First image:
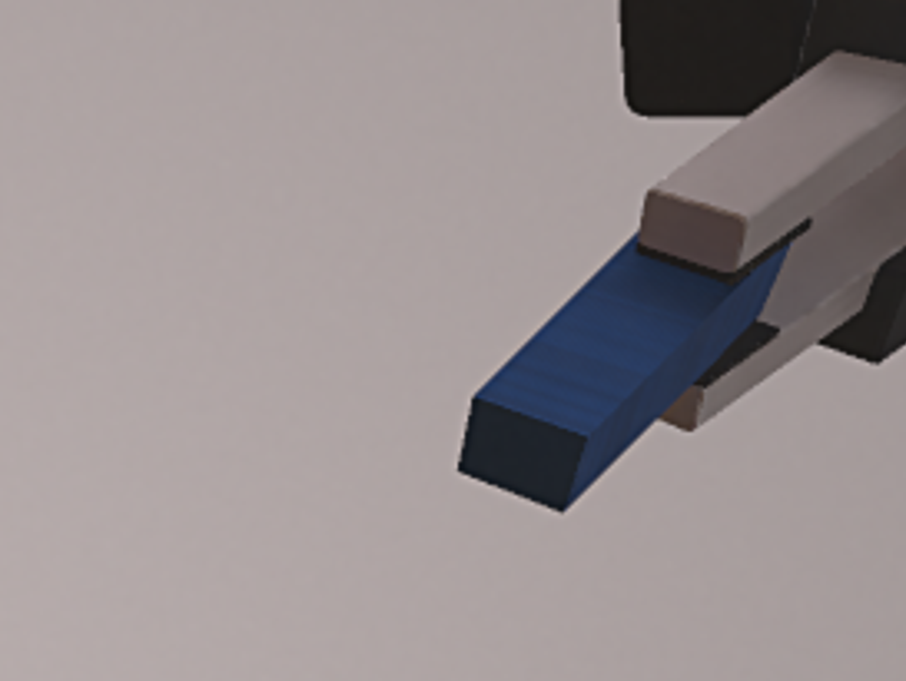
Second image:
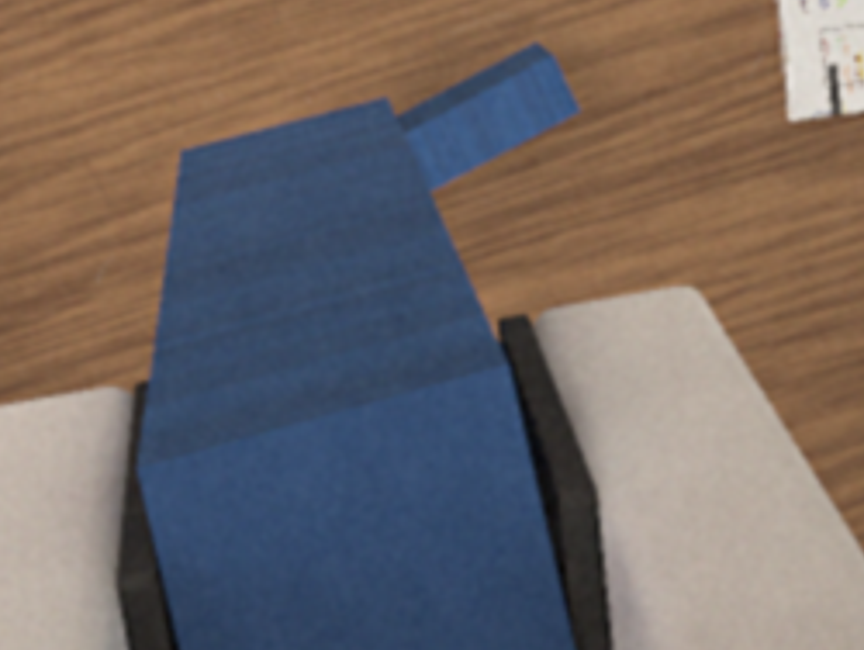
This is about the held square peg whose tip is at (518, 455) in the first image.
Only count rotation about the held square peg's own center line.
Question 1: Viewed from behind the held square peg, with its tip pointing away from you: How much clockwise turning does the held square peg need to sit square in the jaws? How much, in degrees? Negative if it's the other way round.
+5
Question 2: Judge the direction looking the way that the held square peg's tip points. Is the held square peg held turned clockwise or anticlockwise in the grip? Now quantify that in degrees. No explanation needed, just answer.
5° anticlockwise
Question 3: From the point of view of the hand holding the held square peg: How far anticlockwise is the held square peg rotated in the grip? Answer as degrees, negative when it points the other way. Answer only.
+5
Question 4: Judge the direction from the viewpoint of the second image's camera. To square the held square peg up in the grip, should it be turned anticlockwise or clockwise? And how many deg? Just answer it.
5° clockwise
